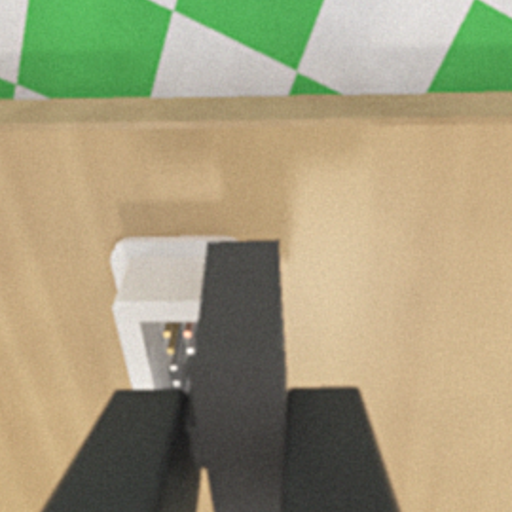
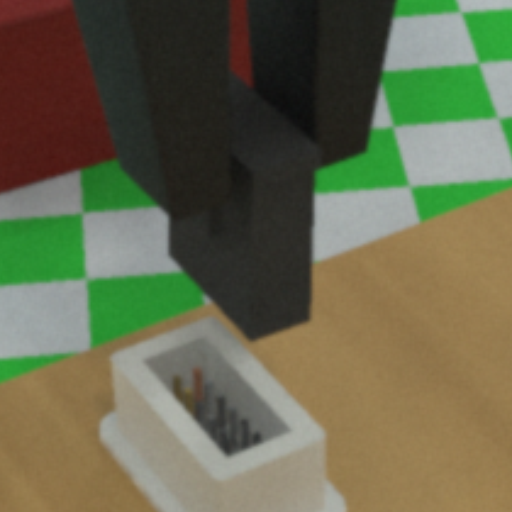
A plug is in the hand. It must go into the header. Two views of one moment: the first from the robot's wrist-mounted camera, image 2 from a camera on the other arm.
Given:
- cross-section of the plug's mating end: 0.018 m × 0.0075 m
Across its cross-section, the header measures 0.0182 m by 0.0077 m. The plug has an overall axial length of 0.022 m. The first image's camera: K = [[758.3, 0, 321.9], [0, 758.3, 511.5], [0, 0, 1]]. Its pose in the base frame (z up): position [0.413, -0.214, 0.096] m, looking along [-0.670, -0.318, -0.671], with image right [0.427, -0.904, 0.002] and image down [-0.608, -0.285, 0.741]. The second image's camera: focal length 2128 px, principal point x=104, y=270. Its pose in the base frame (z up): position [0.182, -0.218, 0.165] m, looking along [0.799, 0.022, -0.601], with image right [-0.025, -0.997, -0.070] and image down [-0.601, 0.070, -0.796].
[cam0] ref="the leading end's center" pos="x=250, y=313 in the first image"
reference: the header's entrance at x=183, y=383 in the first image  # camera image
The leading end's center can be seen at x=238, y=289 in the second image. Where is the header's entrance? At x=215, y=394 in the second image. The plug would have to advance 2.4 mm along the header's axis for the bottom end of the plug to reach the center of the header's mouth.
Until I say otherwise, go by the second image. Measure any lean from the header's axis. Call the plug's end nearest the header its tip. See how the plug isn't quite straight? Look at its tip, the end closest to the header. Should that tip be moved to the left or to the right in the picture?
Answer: Right
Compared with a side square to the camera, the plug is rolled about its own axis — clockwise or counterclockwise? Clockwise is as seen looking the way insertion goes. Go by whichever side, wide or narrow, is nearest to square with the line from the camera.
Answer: Counterclockwise
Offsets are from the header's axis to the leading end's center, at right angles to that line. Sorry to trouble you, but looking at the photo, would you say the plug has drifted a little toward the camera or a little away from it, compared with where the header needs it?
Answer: away
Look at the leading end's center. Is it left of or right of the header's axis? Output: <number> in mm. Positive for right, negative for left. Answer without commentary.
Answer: +3
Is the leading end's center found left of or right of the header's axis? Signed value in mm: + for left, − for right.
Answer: -3
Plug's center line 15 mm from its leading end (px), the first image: x=247, y=399
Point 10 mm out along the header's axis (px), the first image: x=173, y=436
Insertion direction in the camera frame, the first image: [0.00, -0.74, 0.67]
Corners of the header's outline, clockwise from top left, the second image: x=141, y=360, x=204, y=336, x=292, y=430, x=227, y=457
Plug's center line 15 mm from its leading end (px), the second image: x=238, y=175
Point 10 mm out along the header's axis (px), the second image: x=211, y=320
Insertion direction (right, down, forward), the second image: [0.07, 0.80, 0.60]
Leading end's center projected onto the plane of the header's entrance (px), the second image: x=238, y=306
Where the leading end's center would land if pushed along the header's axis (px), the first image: x=251, y=301
